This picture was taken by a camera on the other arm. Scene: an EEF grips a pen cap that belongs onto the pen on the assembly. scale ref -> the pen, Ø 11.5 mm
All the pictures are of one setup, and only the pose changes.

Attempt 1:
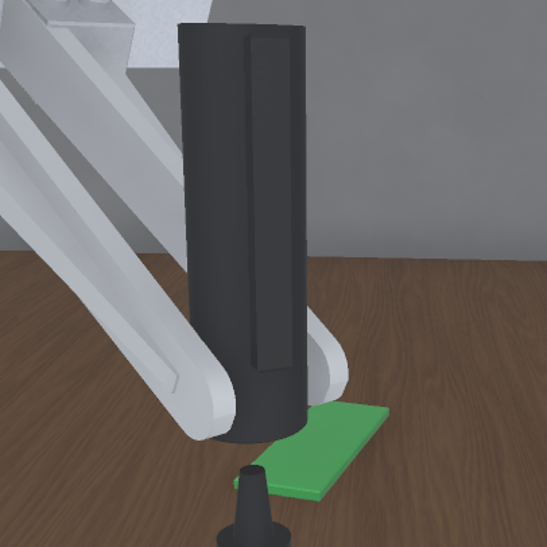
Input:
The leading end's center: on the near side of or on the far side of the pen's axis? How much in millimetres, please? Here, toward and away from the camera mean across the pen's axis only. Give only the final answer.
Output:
0.0 mm
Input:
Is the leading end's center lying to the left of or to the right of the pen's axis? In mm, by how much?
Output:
0.0 mm
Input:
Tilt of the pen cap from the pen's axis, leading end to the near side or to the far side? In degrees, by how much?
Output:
0°
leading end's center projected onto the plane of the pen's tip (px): (252, 469)
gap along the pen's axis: 6.9 mm

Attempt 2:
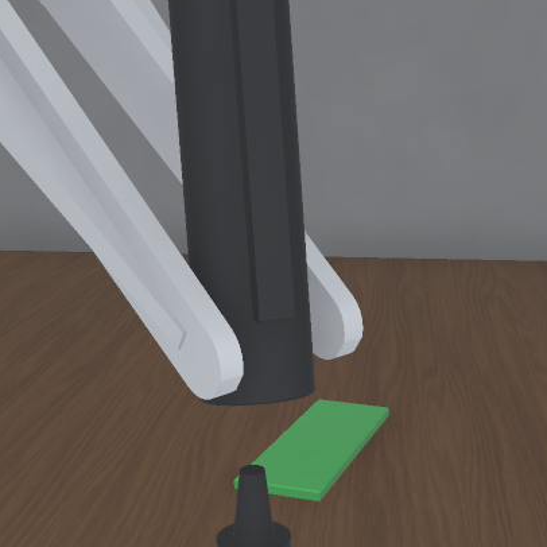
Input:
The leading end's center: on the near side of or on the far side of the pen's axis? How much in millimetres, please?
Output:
1.4 mm to the near side
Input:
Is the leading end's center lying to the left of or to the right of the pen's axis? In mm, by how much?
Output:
1.0 mm right
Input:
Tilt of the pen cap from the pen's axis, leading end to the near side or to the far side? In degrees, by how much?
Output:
11° to the near side
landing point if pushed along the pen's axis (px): (259, 473)
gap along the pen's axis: 11.2 mm

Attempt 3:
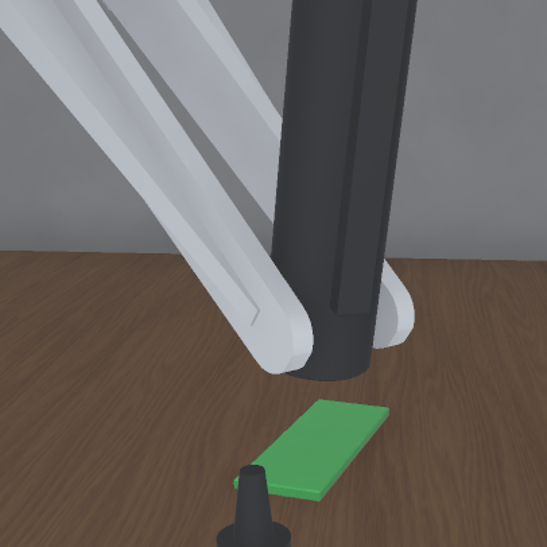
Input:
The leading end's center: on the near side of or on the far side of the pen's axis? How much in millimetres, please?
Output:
6.9 mm to the far side
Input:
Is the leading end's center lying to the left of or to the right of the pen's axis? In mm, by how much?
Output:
9.0 mm right
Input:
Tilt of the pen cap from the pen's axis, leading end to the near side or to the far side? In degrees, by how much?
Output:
6° to the far side
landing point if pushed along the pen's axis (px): (317, 447)
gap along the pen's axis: 13.5 mm

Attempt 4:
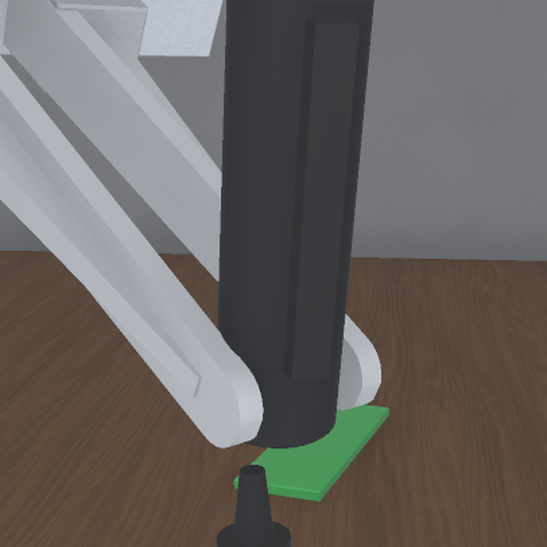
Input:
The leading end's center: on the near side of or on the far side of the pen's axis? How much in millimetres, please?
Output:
7.9 mm to the near side
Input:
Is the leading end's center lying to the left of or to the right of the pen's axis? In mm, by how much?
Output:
3.2 mm right
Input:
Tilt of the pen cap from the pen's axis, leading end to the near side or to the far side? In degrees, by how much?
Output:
10° to the far side
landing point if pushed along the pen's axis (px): (276, 494)
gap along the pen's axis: 10.7 mm

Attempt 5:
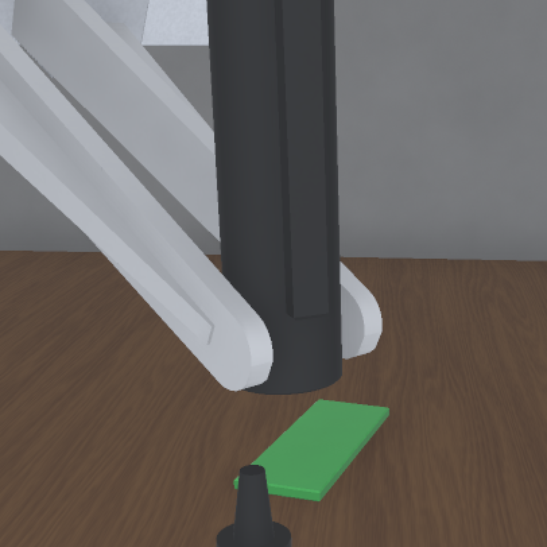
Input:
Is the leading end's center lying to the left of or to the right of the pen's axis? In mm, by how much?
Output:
4.6 mm right
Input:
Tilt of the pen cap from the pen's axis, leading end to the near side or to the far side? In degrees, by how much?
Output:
1° to the near side
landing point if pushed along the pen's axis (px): (286, 469)
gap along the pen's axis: 13.4 mm

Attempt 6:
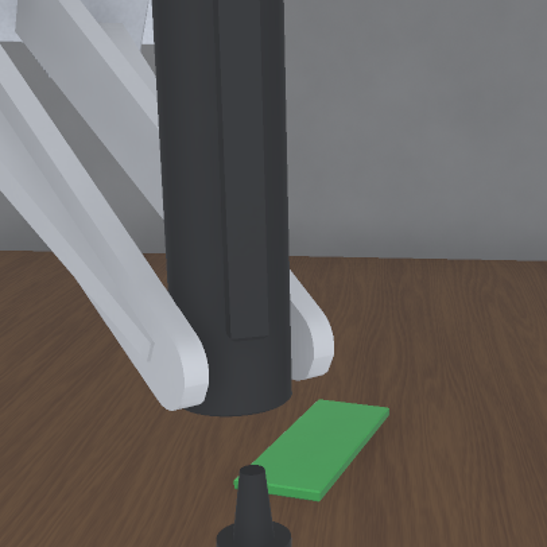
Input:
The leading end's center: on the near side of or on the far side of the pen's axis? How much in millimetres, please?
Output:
2.8 mm to the near side
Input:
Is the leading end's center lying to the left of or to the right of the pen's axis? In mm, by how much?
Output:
2.2 mm left
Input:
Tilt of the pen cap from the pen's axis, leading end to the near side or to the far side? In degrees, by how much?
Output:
1° to the near side
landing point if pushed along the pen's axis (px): (236, 479)
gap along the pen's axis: 11.7 mm

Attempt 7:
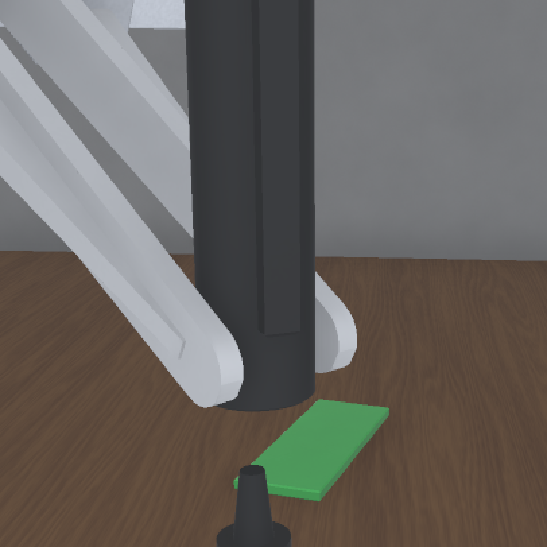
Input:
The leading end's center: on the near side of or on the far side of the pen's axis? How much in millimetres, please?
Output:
1.3 mm to the near side
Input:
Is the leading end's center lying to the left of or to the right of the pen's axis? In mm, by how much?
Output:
1.0 mm right
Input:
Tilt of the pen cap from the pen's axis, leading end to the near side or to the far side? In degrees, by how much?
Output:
0°
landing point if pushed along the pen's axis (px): (259, 473)
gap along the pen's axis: 11.7 mm

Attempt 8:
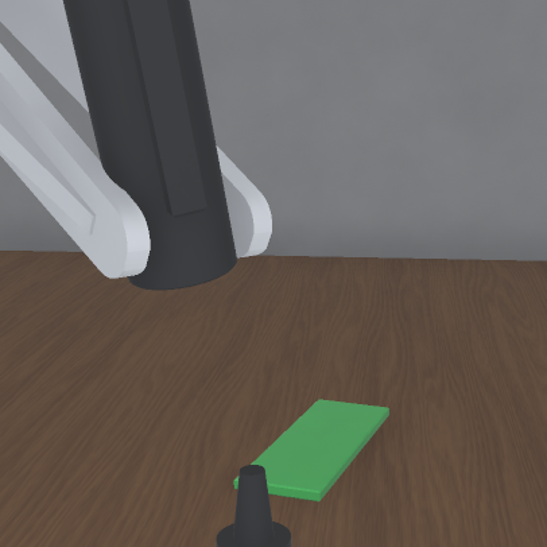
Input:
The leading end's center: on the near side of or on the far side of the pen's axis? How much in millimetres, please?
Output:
12.3 mm to the far side
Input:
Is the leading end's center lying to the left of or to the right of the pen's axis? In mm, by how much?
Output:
8.4 mm left
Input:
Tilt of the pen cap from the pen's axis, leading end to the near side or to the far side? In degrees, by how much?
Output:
6° to the far side
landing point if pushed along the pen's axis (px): (190, 438)
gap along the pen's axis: 25.2 mm
